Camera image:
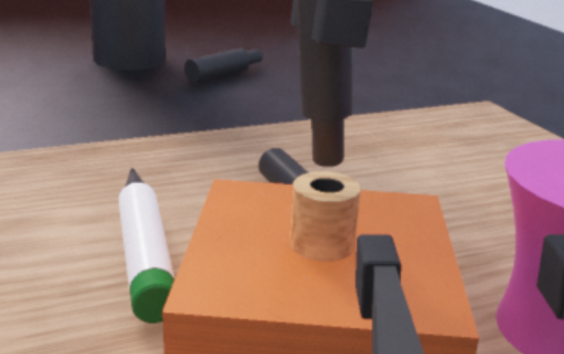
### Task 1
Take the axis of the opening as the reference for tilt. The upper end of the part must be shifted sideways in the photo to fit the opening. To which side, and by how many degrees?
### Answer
Right, 5°
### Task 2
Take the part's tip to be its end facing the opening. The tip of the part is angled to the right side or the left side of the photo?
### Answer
It is angled to the right side.
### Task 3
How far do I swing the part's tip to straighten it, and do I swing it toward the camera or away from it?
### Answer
6°, toward the camera
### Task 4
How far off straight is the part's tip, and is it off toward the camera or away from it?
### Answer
6°, away from the camera
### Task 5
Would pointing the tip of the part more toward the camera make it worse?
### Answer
No
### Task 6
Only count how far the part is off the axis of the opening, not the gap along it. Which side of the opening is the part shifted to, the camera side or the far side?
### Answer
The far side, 4.2 mm.
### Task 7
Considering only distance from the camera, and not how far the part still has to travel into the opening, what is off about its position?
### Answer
It is too far from the camera
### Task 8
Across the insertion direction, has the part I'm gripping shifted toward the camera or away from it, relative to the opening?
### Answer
It has shifted away from the camera.
